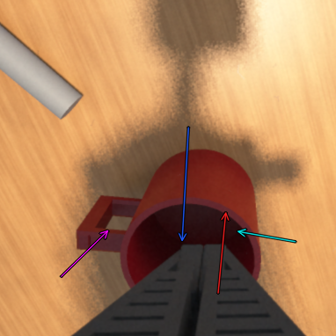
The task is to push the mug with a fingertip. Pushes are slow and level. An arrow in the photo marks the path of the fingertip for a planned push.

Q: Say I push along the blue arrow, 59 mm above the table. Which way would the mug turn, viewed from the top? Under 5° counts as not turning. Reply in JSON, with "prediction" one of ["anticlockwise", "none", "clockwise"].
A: {"prediction": "none"}
